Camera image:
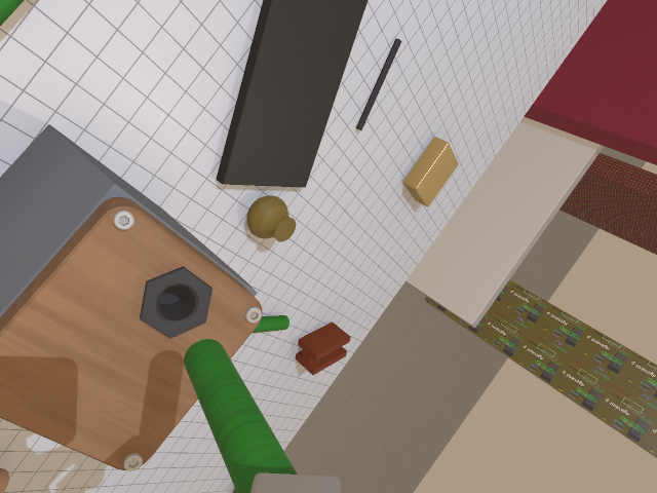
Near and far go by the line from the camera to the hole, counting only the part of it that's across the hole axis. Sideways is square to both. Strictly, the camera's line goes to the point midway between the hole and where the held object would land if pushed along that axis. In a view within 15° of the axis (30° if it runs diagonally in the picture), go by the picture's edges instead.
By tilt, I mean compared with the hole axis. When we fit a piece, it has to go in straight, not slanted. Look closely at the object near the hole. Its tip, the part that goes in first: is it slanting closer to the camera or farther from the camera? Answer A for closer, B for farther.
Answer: A
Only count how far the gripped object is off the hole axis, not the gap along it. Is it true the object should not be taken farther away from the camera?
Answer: Yes
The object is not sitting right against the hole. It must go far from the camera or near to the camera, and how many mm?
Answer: Near to the camera, by 1.9 mm.
